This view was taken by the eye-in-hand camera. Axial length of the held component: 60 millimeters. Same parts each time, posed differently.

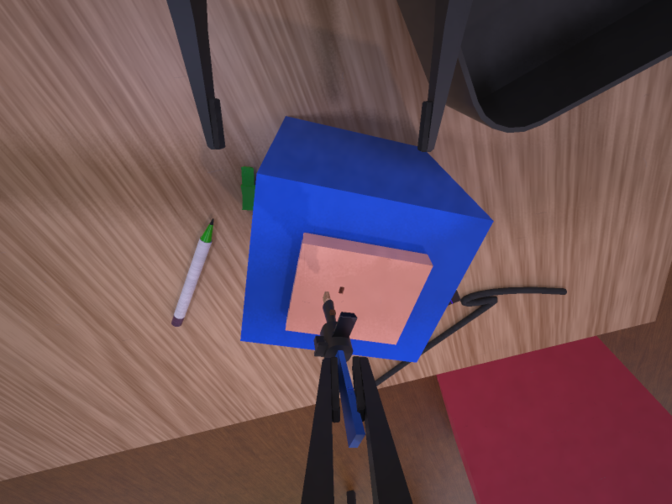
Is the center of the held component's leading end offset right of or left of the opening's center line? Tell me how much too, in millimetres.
left, 7.0 mm
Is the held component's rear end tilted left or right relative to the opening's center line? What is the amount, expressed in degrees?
right, 7 degrees
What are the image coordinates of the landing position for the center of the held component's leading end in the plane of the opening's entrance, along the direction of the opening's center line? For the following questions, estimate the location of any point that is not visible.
[325, 279]

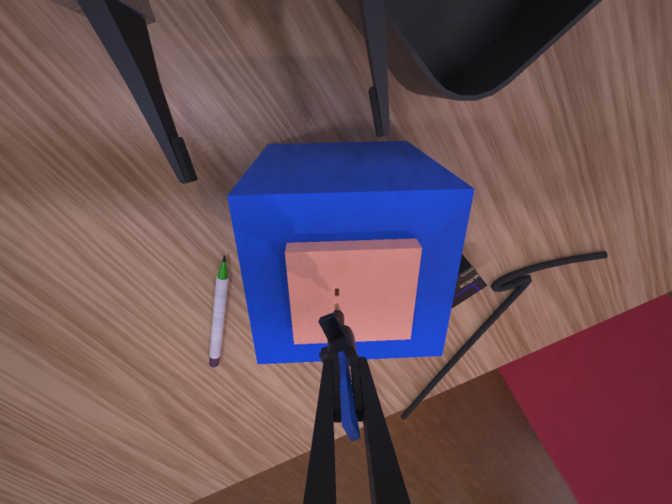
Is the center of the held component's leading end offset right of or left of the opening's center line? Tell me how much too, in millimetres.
left, 0.2 mm
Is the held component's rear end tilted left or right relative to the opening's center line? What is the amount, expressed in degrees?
right, 1 degree
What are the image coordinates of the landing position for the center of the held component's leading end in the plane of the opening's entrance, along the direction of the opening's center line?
[336, 295]

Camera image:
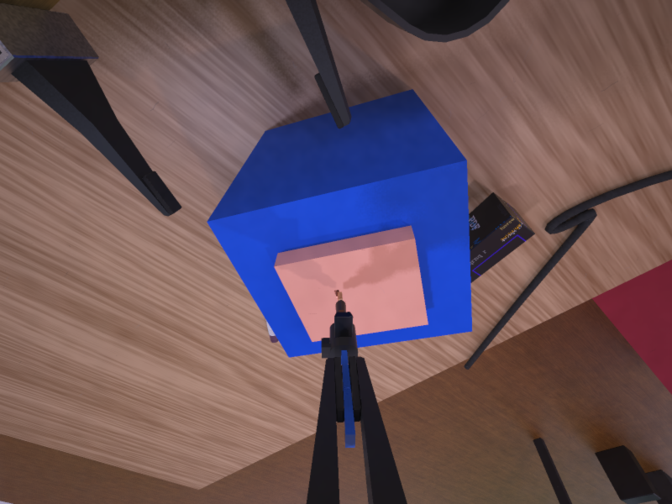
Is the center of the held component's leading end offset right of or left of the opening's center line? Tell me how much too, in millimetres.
right, 1.1 mm
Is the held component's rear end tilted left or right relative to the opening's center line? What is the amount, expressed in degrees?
right, 4 degrees
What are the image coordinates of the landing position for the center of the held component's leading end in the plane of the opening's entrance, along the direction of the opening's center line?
[340, 287]
